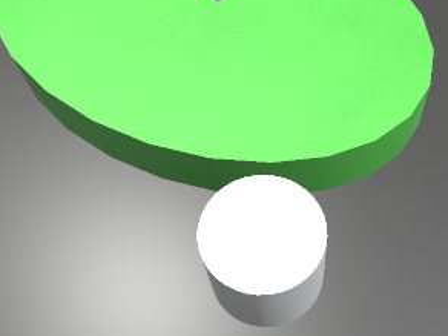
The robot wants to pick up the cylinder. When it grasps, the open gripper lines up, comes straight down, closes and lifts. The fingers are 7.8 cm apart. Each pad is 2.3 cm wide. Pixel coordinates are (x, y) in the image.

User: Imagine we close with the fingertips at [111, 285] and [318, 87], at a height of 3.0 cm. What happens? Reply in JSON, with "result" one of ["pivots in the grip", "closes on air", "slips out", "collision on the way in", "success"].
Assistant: {"result": "closes on air"}
